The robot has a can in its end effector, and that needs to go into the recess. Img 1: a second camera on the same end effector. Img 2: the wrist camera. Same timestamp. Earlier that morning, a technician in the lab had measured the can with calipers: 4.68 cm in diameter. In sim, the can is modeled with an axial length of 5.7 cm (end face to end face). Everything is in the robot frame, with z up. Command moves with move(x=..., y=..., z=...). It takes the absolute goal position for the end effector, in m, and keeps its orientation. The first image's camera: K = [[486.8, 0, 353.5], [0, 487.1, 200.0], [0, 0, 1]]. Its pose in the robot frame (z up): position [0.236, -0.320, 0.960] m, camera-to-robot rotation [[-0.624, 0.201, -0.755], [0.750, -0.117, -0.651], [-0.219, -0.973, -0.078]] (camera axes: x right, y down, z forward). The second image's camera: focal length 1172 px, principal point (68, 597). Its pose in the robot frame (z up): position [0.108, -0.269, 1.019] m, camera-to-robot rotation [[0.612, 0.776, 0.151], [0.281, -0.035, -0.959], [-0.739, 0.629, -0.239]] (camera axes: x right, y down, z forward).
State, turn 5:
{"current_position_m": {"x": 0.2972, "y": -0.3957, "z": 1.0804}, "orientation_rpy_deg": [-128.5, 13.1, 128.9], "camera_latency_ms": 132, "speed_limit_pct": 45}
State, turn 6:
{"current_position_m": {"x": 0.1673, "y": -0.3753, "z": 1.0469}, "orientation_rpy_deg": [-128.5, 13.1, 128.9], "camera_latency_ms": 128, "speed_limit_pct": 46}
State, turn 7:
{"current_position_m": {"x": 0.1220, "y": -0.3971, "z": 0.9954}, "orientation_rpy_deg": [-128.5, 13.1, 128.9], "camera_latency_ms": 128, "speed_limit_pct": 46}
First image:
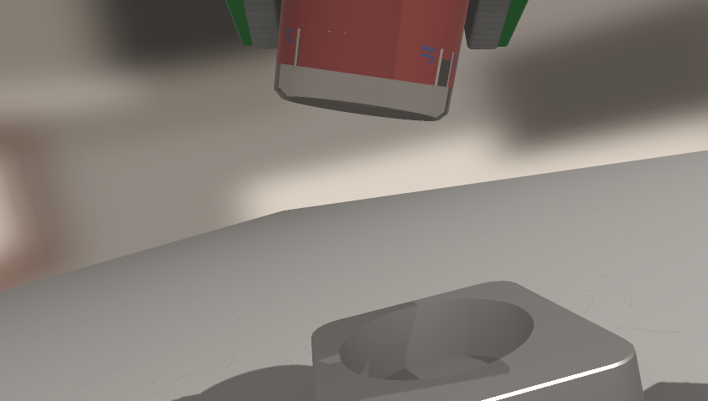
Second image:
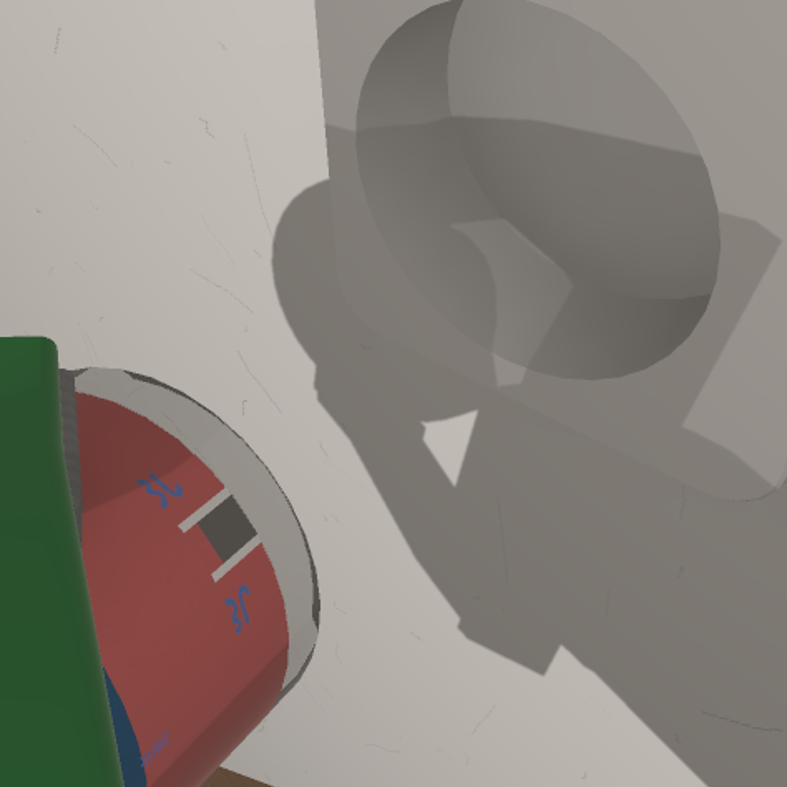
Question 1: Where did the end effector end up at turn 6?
{"x": 0.1673, "y": -0.3753, "z": 1.0469}
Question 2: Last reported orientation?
[-128.5, 13.1, 128.9]
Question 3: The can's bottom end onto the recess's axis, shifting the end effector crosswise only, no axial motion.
move(x=0.1183, y=-0.3919, z=0.9954)
